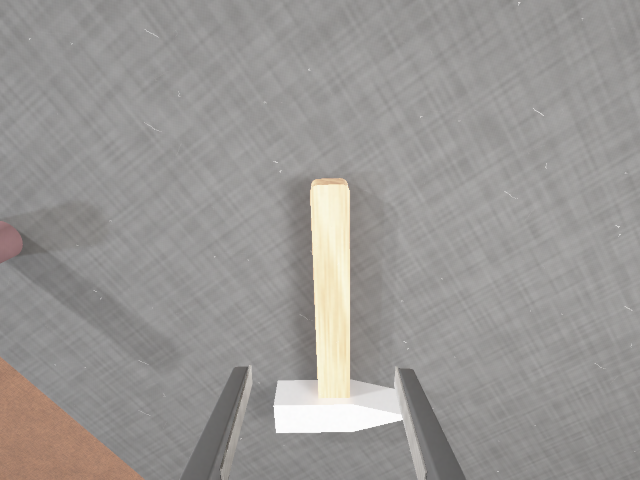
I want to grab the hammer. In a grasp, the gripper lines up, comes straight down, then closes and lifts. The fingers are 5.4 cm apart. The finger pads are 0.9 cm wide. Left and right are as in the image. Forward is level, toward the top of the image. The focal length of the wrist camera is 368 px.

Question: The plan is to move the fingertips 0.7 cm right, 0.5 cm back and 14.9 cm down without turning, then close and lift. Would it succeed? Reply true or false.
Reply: false

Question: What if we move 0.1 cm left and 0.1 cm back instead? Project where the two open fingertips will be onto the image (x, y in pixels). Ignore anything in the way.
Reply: [248, 376] and [390, 378]

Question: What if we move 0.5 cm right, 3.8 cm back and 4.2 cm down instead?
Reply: [281, 378] and [385, 379]

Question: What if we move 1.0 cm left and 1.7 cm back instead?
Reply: [230, 408] and [367, 410]

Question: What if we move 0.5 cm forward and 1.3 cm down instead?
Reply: [257, 342] and [389, 344]

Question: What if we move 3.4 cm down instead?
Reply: [265, 324] and [381, 325]

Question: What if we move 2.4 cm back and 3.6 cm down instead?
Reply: [268, 364] and [378, 365]

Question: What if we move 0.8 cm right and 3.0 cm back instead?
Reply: [276, 434] and [409, 435]

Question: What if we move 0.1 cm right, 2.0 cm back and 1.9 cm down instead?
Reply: [263, 381] and [384, 383]
